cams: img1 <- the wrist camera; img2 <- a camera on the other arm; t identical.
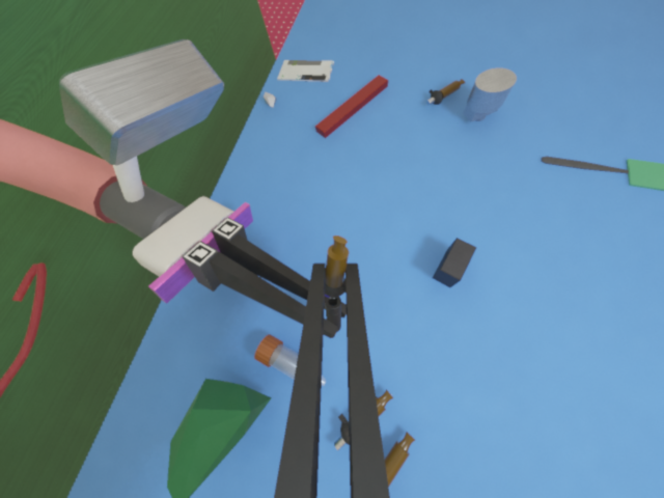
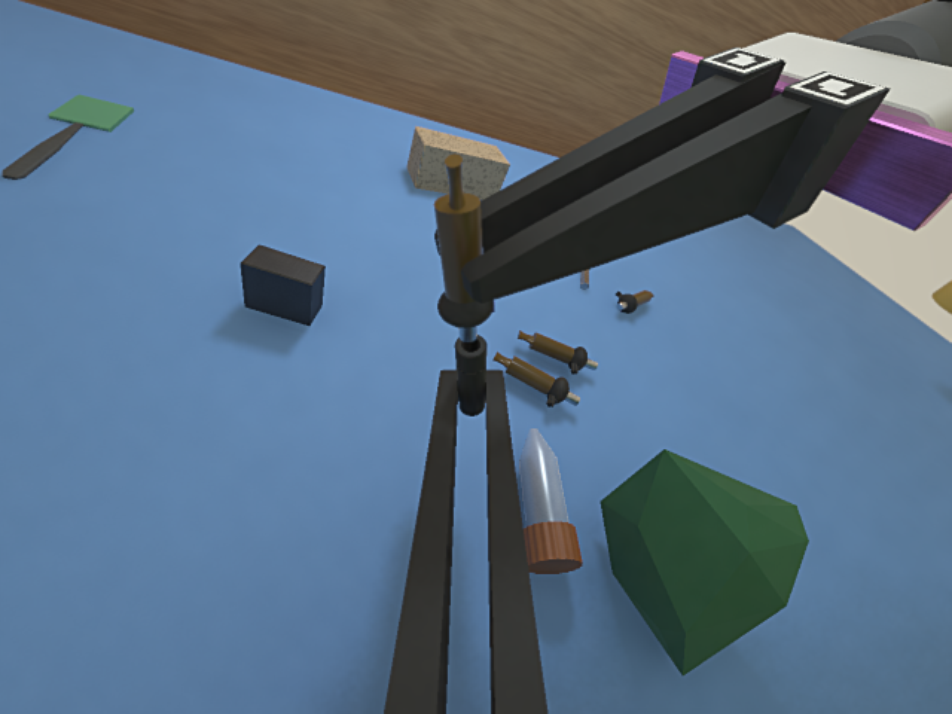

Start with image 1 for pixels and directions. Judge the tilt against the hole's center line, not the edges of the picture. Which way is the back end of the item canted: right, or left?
It's canted right.

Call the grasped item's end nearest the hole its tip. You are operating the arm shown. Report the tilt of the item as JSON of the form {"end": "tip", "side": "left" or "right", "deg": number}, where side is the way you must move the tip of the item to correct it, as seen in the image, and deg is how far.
{"end": "tip", "side": "right", "deg": 5}

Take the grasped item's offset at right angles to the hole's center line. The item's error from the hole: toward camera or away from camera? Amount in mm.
Away from camera, 1.3 mm.

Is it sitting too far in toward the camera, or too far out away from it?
Too far out away from it
